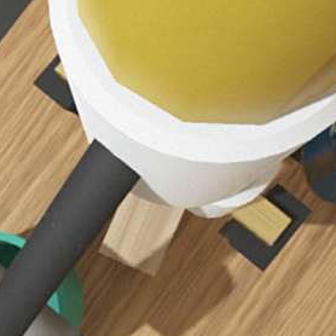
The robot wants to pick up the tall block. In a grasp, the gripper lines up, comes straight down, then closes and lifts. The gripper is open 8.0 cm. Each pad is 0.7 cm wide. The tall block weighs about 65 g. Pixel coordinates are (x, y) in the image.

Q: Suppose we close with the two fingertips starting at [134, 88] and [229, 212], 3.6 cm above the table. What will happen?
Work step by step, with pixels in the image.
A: Way in: clear.
The fingers overlap it by 2.8 cm from their tips.
They meet a corner or a slope.
That's too steep for friction to hold.
Answer: It slips out as the fingers close.
